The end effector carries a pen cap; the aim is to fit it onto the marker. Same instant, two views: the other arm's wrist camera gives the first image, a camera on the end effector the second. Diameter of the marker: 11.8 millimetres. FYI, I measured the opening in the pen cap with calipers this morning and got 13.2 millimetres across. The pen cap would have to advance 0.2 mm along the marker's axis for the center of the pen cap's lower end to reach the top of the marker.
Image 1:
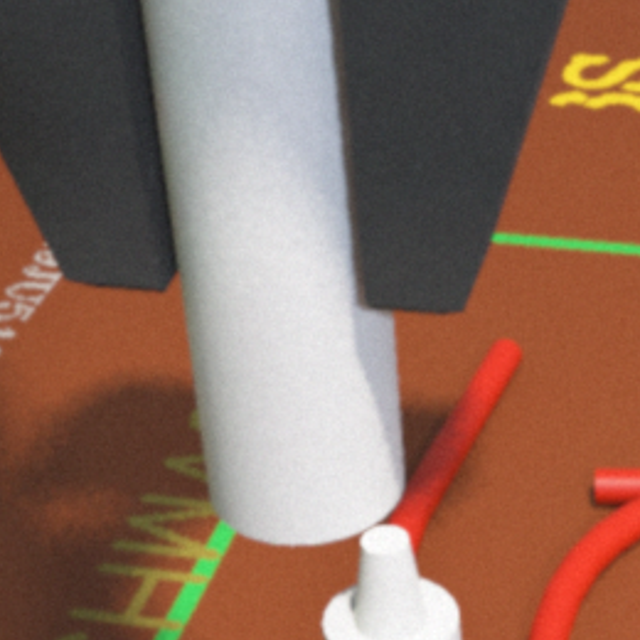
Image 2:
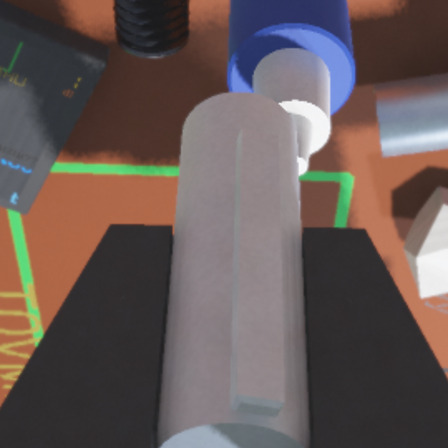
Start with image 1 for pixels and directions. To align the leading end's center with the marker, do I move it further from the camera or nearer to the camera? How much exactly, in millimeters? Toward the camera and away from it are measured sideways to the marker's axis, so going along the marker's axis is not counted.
Nearer, 7.5 mm
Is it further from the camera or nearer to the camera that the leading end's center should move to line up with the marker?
Nearer
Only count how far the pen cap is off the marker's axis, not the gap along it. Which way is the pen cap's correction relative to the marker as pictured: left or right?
Right
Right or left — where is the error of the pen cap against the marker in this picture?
Left
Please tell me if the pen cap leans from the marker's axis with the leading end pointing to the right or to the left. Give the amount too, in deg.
0°
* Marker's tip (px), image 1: (384, 540)
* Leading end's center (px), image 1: (307, 488)
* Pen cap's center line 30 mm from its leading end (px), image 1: (272, 148)
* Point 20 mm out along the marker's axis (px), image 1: (368, 318)
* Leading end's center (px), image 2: (239, 136)
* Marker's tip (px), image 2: (294, 166)
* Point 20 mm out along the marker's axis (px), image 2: (298, 274)
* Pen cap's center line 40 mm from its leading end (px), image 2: (234, 381)
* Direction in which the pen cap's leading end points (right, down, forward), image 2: [0.02, -0.73, 0.68]
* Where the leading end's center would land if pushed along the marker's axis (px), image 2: (239, 135)
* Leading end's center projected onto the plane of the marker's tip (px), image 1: (307, 489)
